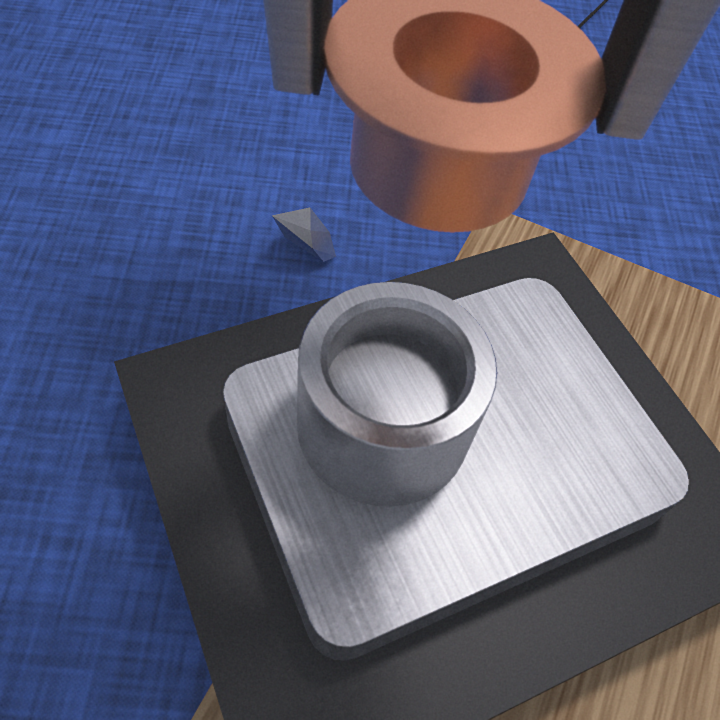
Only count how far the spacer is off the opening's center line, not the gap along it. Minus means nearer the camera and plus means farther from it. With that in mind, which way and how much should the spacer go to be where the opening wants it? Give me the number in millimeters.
-6.6 mm
